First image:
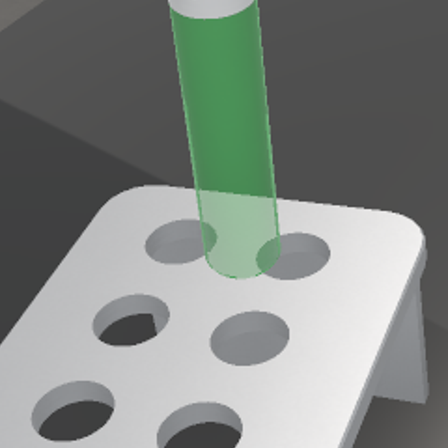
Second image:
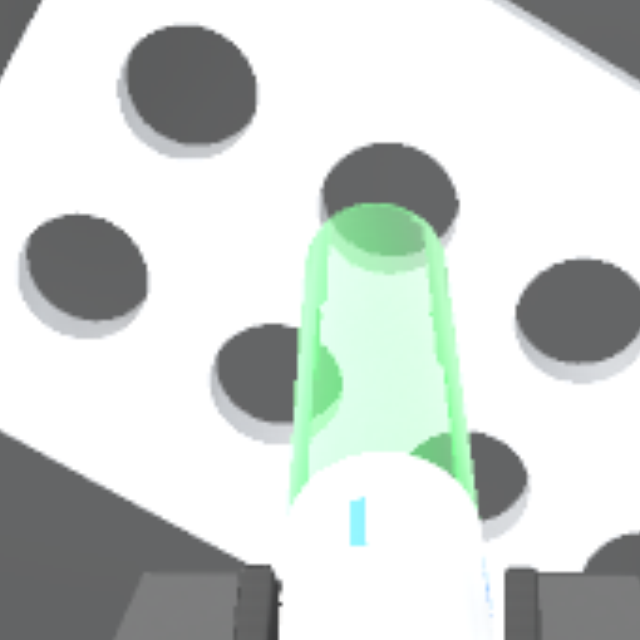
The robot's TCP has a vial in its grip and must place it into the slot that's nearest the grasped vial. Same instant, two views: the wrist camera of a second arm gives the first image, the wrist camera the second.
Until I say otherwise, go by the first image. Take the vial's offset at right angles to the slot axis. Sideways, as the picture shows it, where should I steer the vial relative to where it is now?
Further left
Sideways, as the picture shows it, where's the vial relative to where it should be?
Too far right
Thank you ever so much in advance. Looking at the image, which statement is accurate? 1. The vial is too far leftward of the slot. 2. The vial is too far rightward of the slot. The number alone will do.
2
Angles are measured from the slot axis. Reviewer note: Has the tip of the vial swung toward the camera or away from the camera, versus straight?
The tip has swung 4° away from the camera.
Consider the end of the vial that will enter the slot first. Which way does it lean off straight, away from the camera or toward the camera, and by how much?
Away from the camera, 4°
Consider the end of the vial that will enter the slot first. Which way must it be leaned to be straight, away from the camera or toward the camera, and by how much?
Toward the camera, 4°
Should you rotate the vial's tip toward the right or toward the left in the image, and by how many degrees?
Toward the right, 2°
